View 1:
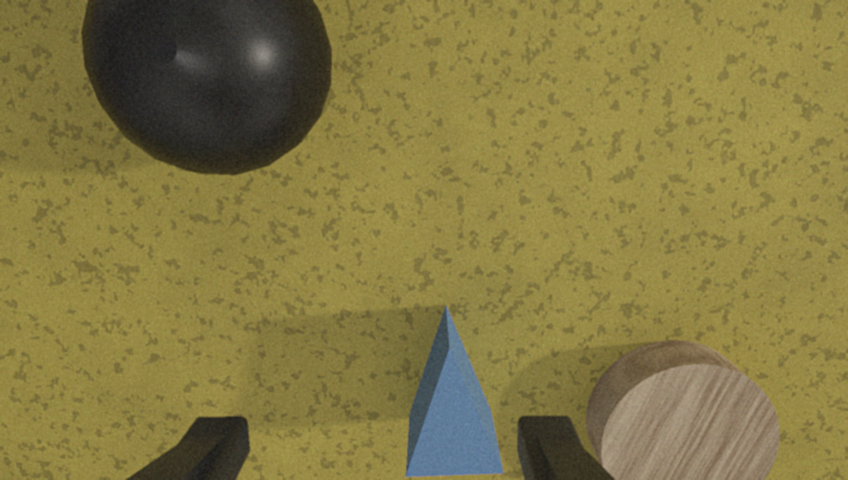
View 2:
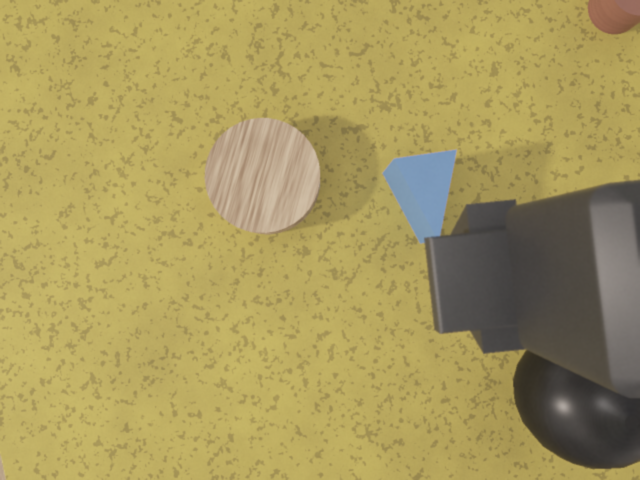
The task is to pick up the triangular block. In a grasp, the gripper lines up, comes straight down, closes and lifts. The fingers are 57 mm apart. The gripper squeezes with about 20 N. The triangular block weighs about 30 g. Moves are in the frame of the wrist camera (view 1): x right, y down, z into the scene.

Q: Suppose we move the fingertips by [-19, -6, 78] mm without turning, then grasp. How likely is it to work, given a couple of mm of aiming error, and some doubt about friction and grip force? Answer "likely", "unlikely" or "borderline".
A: unlikely

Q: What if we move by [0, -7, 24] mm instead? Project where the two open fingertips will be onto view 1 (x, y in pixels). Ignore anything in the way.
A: [278, 375] and [501, 374]

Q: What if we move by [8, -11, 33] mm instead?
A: [317, 353] and [527, 352]

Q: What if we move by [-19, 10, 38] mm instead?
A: [222, 425] and [426, 424]

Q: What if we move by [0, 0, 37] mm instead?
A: [289, 390] and [495, 389]

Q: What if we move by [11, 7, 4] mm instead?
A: [306, 460] and [565, 459]

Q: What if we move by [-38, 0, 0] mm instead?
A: [72, 434] and [339, 434]

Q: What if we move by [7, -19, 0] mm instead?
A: [283, 346] and [550, 345]

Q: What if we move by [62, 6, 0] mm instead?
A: [541, 463] and [810, 462]
